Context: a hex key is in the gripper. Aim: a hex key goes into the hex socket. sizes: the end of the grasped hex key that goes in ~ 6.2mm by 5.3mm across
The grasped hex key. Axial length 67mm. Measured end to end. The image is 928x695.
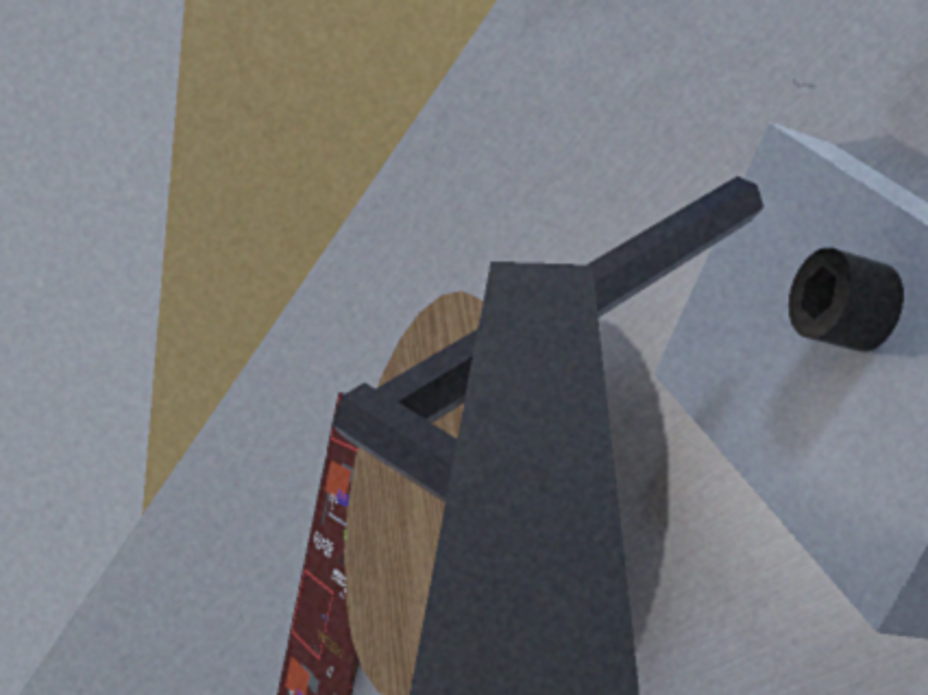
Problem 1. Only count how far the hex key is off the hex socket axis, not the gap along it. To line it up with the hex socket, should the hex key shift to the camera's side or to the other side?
the camera's side
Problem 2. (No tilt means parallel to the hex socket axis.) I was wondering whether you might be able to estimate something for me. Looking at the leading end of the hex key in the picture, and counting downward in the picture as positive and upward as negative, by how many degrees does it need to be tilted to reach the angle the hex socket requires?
+30°
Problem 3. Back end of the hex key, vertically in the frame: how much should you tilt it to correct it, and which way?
30°, up
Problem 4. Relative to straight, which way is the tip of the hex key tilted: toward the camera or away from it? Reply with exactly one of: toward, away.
away
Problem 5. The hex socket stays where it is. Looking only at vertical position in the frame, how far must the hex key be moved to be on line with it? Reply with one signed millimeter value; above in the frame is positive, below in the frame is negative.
-9 mm
